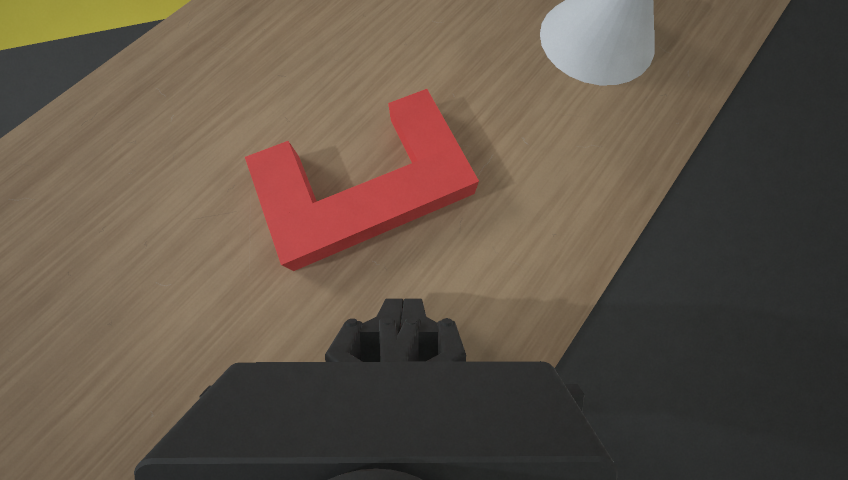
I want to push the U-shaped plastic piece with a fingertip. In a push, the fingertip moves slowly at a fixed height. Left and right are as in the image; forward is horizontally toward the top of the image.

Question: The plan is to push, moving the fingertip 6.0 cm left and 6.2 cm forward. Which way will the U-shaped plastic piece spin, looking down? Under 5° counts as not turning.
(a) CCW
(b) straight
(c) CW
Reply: c

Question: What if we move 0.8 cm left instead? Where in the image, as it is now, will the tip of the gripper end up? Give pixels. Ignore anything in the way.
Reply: [389, 319]
